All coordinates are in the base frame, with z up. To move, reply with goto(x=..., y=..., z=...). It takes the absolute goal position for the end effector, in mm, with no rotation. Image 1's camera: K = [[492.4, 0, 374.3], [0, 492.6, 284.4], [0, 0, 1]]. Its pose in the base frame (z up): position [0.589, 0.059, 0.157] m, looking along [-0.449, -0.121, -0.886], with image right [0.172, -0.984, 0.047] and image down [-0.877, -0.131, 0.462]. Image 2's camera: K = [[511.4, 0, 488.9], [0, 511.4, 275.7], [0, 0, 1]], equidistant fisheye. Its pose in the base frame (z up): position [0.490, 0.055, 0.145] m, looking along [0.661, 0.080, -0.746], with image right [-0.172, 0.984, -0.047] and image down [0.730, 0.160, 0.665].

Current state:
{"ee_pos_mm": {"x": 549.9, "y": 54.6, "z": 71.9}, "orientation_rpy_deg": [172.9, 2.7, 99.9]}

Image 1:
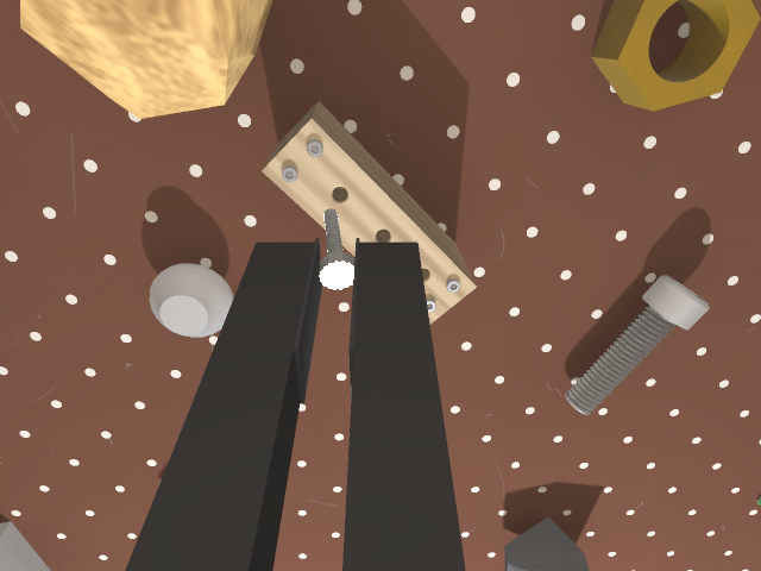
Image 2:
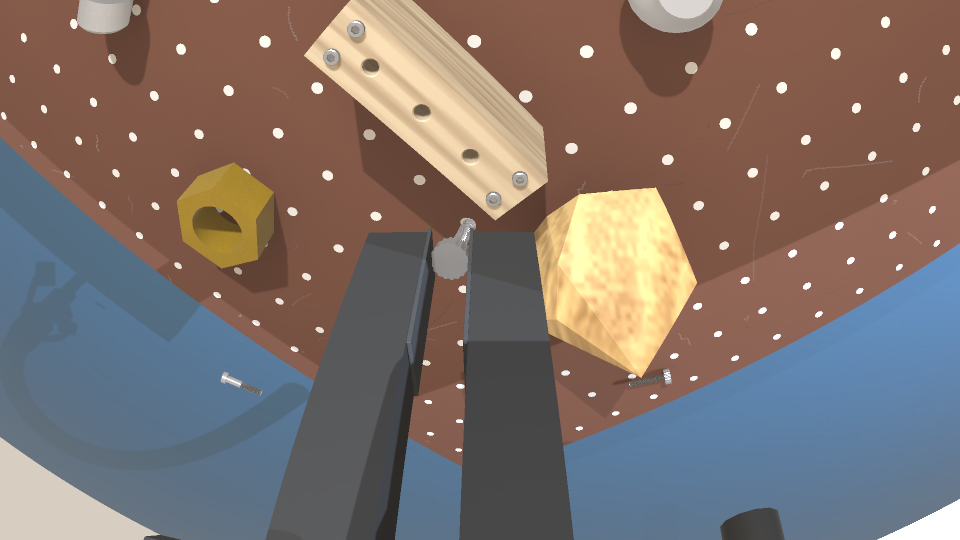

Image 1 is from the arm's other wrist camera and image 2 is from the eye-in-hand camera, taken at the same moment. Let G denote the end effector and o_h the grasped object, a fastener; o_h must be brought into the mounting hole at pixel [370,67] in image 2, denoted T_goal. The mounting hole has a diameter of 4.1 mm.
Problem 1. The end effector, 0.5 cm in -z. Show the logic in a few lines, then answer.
Now at {"x": 549.9, "y": 54.6, "z": 71.9}
Move by {"x": 0.0, "y": 0.0, "z": -5.0}
x: 549.9 + 0.0 = 549.9
y: 54.6 + 0.0 = 54.6
z: 71.9 - 5.0 = 66.9
So: goto(x=549.9, y=54.6, z=66.9)
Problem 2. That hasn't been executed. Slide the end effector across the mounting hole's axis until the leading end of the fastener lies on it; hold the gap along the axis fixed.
goto(x=527.4, y=25.9, z=71.9)
